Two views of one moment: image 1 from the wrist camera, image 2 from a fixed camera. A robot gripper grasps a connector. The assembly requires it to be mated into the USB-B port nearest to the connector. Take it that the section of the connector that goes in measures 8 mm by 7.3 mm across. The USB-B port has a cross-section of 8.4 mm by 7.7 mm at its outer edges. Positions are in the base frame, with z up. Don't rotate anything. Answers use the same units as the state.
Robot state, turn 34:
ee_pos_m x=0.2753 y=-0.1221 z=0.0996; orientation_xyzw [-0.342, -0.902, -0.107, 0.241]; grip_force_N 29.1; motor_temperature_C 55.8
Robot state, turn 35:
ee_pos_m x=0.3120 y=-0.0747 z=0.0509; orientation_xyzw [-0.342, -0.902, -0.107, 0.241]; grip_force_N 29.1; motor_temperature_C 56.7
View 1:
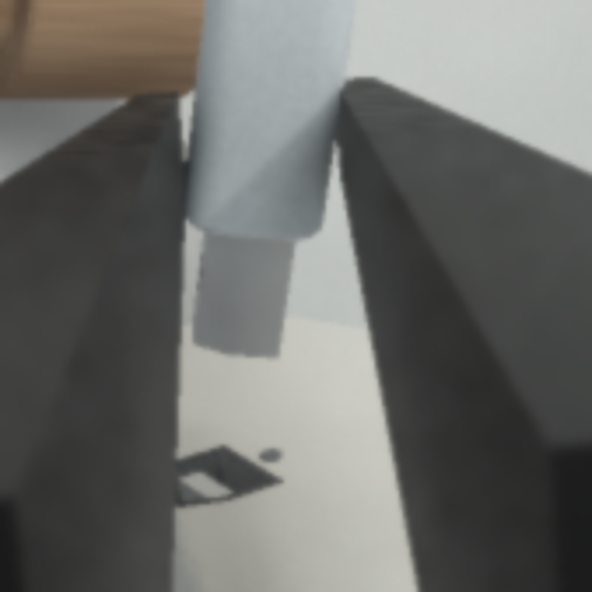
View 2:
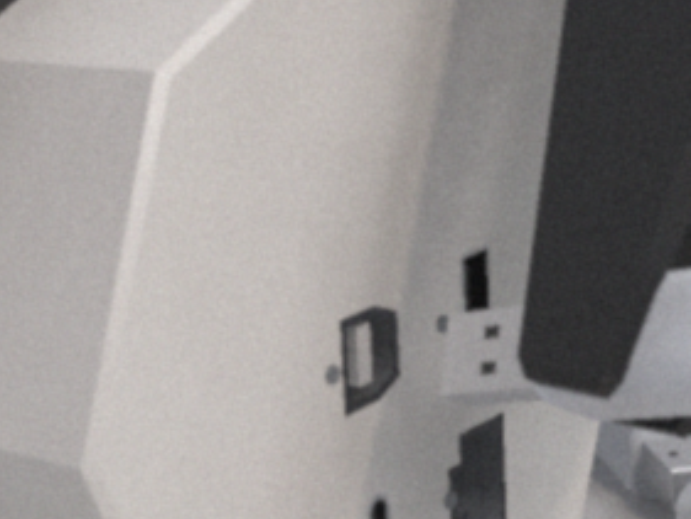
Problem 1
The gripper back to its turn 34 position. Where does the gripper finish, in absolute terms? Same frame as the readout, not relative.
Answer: x=0.2753 y=-0.1221 z=0.0996

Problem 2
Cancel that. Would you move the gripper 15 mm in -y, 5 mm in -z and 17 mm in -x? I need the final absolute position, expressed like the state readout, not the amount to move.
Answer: x=0.2950 y=-0.0897 z=0.0459
